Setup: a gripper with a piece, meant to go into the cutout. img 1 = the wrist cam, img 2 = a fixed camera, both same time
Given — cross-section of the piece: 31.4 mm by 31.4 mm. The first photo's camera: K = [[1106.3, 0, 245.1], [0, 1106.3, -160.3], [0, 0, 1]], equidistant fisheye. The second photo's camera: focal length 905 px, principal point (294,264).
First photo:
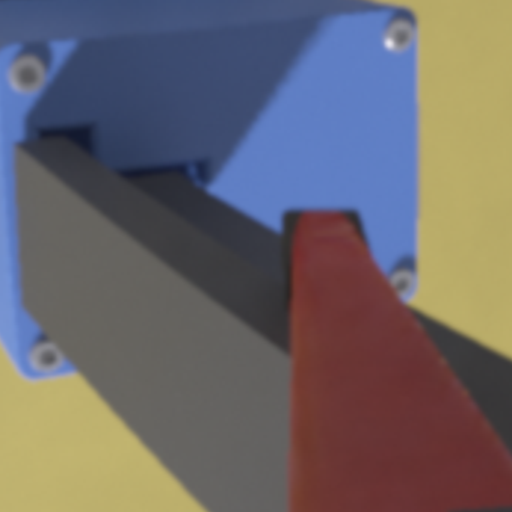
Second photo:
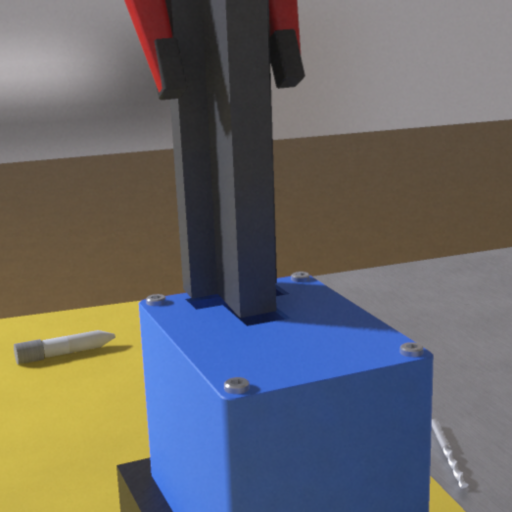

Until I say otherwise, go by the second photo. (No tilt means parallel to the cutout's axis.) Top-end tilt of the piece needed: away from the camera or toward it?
The top end needs tilting 4° away from the camera.
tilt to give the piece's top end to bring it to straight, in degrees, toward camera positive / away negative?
-4°
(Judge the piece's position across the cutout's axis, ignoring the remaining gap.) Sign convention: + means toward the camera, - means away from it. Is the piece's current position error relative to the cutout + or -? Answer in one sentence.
The error is -.
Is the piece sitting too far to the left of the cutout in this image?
Yes
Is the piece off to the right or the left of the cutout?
It's off to the left.
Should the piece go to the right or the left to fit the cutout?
It should go to the right.
